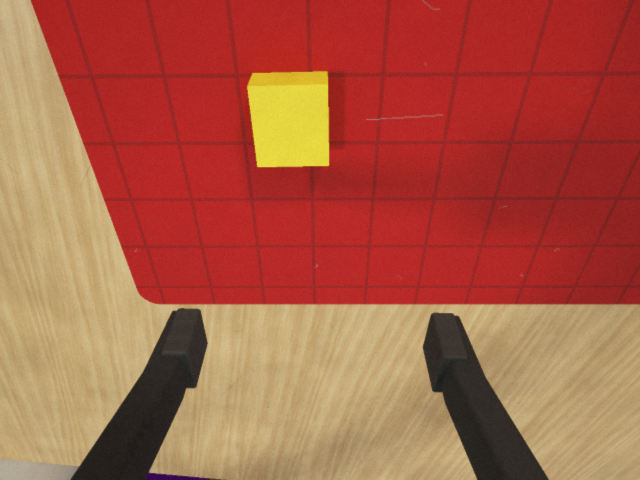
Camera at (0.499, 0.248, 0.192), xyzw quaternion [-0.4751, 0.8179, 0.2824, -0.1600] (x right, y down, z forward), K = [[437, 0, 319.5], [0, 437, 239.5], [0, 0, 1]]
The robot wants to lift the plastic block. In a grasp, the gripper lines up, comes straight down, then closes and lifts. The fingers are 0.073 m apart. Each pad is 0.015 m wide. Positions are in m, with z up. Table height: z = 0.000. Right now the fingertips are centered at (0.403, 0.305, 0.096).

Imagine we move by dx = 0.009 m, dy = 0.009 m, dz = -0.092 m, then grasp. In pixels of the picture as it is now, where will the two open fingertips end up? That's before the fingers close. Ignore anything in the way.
(219, 178) and (367, 181)

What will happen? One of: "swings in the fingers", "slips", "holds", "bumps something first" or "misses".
misses

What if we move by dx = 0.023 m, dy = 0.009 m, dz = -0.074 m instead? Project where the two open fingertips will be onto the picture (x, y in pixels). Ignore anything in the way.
(191, 173) and (356, 177)

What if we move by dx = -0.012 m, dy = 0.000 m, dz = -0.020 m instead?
(235, 305) and (428, 308)

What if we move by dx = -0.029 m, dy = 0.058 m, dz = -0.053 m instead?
(173, 317) and (319, 319)

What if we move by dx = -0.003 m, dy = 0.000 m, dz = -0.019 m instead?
(220, 289) and (418, 293)

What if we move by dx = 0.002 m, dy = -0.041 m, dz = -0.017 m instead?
(310, 241) and (531, 245)

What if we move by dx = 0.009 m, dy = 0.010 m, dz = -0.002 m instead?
(164, 316) and (385, 320)

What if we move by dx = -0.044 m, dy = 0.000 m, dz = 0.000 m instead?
(278, 394) and (468, 397)
